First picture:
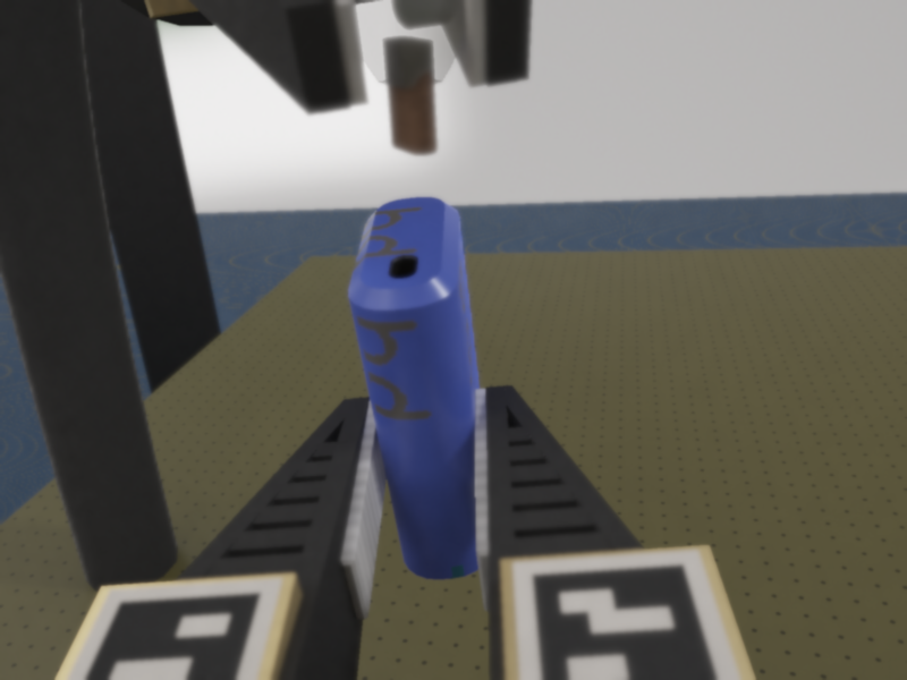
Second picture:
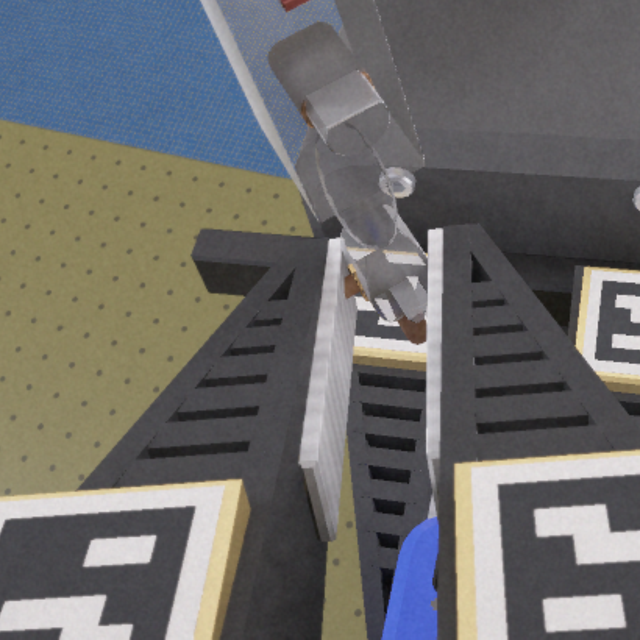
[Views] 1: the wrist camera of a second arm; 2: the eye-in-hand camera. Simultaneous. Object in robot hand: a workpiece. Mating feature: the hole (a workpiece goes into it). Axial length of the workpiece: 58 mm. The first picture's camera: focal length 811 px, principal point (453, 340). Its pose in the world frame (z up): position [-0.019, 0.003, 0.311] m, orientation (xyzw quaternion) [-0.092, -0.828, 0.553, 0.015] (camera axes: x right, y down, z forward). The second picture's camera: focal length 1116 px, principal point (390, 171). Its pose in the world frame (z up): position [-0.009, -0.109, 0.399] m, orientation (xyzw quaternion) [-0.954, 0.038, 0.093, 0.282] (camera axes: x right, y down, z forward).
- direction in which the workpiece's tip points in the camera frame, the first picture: [0.04, 0.88, 0.48]
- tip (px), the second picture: (413, 326)
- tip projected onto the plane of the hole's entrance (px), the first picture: (442, 344)
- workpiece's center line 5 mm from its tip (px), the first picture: (410, 83)
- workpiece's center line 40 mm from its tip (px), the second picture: (298, 40)

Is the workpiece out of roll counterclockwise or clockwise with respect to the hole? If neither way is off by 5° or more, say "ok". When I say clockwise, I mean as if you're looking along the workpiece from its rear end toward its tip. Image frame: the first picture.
counterclockwise

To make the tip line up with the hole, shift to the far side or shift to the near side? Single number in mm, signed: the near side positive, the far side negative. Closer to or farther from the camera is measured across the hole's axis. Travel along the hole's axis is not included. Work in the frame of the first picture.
-16.8
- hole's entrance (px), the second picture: (450, 569)
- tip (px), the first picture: (414, 149)

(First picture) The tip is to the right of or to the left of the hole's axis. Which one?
right

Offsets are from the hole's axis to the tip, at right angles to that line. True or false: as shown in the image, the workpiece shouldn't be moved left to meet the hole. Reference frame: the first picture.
False
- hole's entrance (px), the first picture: (403, 266)

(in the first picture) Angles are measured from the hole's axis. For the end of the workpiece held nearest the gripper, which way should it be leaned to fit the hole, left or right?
left

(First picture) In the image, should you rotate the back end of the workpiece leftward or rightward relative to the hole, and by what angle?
Leftward, 5°

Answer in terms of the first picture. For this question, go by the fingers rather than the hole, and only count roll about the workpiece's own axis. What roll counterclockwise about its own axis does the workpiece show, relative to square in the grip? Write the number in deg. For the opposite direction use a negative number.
26
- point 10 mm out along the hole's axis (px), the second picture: (439, 526)

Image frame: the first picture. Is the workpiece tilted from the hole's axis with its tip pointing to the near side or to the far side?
near side

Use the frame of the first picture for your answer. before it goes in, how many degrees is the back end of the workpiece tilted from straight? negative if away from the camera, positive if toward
-3°
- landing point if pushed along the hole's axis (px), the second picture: (433, 419)

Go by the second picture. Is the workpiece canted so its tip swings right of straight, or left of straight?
Right

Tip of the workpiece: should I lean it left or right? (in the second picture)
Left.
